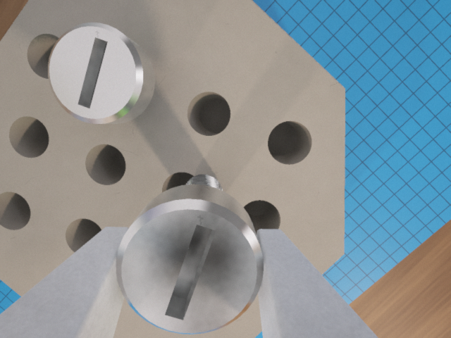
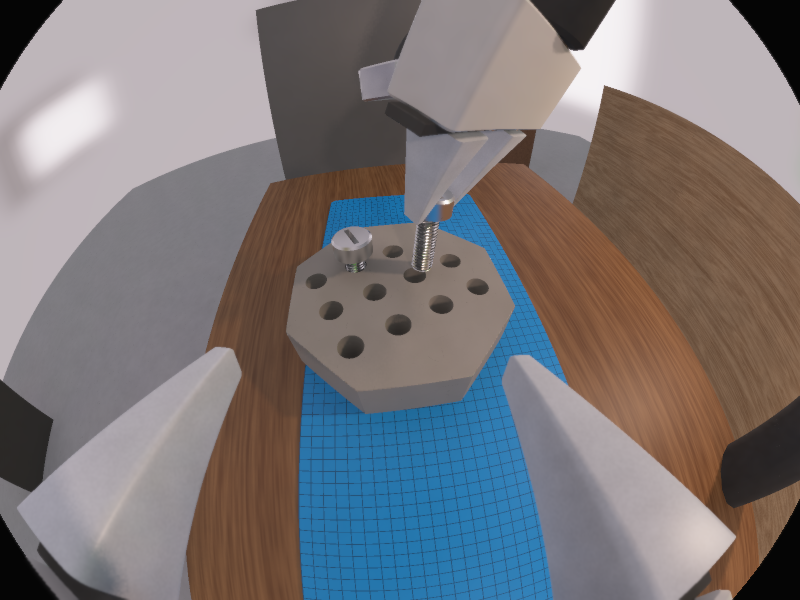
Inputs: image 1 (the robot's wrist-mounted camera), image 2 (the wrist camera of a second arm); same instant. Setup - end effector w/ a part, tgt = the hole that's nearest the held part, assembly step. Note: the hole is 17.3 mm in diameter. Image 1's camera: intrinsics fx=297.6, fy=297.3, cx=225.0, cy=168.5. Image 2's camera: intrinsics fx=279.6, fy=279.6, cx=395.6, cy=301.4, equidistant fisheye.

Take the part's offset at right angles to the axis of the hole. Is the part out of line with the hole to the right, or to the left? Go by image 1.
right
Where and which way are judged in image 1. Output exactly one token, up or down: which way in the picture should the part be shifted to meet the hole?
down
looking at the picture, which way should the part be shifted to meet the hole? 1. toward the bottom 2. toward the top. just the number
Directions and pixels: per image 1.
1
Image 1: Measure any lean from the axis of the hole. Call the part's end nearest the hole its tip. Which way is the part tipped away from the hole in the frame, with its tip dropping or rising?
rising
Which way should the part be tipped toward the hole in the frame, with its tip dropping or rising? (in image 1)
dropping
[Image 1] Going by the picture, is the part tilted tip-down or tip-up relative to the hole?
tip-up
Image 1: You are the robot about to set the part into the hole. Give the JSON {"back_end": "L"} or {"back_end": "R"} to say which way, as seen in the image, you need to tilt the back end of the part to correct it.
{"back_end": "L"}
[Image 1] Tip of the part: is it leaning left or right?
Left.
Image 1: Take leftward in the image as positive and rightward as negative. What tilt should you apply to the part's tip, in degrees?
-5°
